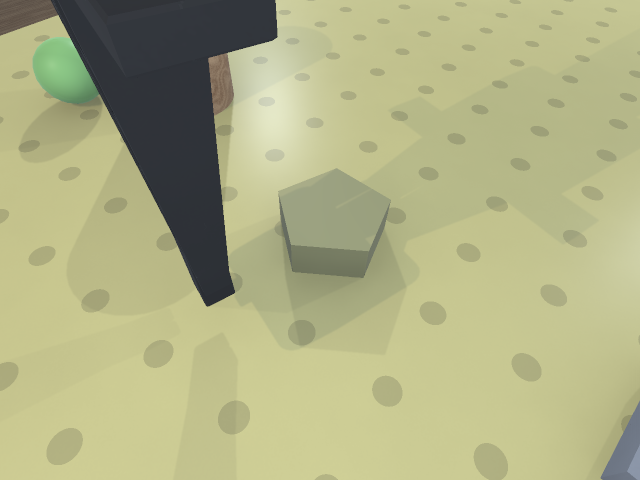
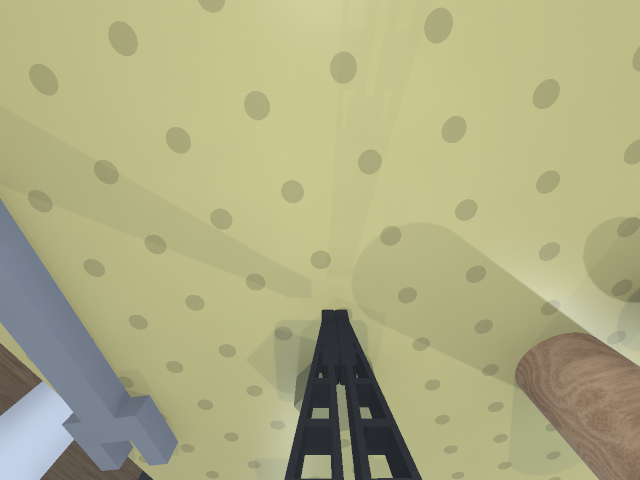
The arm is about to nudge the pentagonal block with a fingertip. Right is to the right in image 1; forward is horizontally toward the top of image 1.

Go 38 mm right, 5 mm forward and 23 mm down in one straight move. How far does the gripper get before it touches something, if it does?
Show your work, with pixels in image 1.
Path of the gripper's tip: (214, 287) to (304, 304)
Height above the table: 13 mm to -10 mm
After 27 mm, a finger hits the table at (252, 293).
Answer: About 27 mm
